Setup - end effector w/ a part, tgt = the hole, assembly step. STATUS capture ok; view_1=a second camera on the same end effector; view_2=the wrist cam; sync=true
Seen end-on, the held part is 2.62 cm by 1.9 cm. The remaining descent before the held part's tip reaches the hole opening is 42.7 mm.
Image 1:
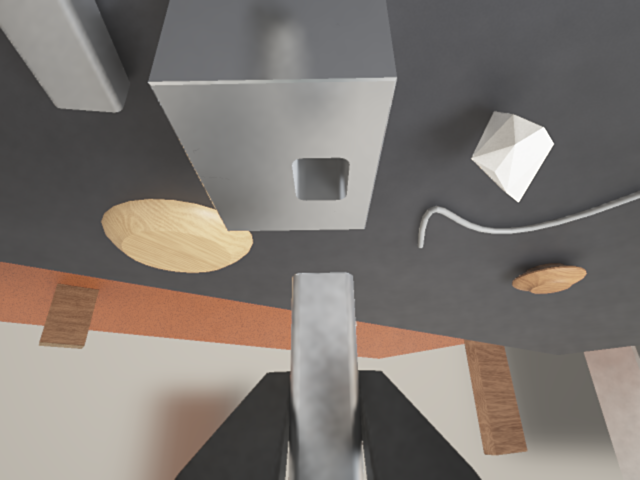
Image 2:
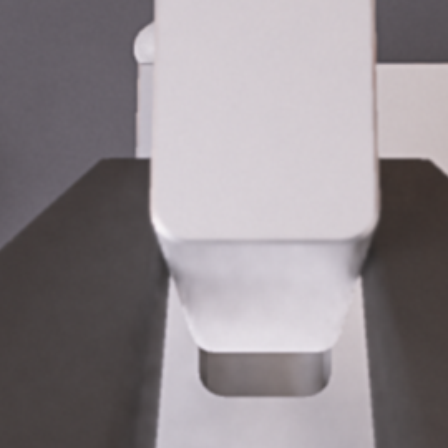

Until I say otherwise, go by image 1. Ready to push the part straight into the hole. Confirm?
Yes. It's lined up and straight, so push it straight in.
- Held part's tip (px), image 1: (322, 286)
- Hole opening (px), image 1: (321, 181)
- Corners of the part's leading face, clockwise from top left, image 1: (292, 273), (352, 272), (347, 296), (298, 297)
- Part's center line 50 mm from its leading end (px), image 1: (325, 457)
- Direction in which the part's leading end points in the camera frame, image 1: [-0.02, -0.91, 0.42]
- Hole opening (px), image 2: (265, 308)
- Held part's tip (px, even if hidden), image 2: (265, 250)
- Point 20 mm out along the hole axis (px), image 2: (265, 283)
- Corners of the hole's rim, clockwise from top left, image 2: (200, 221), (330, 221), (332, 397), (198, 397)
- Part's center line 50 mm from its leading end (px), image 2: (265, 131)
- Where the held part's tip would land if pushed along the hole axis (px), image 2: (265, 309)
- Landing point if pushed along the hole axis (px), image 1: (320, 180)
